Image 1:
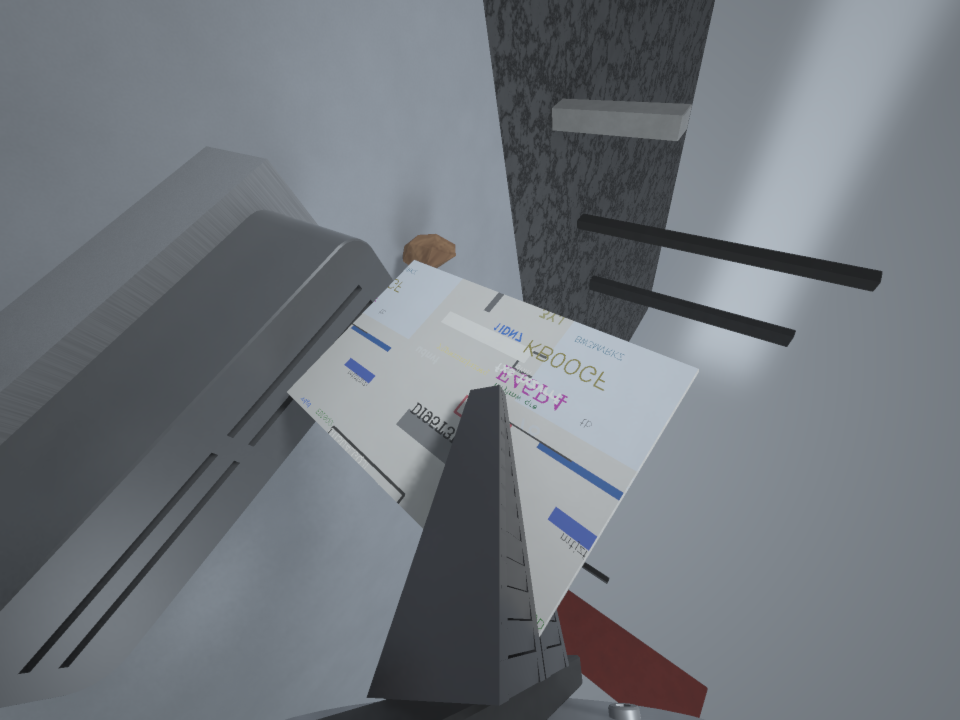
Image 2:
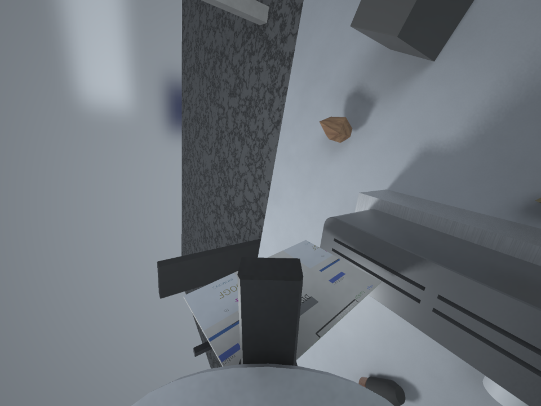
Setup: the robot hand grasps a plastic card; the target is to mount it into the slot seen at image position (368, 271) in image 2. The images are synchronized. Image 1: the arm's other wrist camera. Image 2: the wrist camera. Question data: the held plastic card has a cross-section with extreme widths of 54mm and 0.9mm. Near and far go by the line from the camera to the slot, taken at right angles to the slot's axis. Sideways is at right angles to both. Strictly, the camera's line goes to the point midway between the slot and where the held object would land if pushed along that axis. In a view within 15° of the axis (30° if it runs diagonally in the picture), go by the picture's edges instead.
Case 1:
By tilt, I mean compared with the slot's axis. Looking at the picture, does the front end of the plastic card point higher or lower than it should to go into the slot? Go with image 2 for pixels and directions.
higher
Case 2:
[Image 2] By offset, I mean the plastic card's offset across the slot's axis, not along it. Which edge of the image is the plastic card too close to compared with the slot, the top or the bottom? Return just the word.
top
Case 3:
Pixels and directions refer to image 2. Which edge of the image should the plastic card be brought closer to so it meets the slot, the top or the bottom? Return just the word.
bottom
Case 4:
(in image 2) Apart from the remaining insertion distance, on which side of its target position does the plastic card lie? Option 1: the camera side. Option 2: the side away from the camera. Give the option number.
2
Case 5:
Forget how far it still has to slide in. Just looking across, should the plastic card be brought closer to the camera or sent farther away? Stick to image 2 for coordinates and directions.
closer
